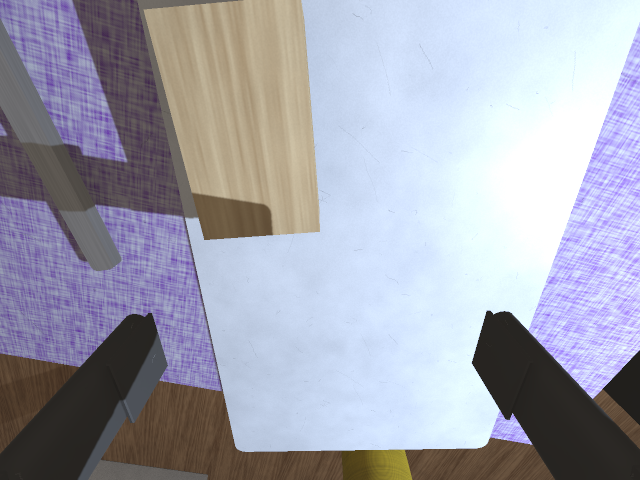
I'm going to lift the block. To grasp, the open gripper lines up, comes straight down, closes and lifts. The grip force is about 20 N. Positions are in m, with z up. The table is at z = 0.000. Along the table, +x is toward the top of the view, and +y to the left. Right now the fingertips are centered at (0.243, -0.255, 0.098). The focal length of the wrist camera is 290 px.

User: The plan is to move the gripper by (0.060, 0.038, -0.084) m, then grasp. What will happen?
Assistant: It's held firmly, and lifts cleanly.

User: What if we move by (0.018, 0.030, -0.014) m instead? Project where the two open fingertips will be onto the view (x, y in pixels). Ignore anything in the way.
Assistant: (83, 272) and (385, 270)

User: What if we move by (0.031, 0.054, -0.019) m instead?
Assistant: (12, 232) and (316, 230)
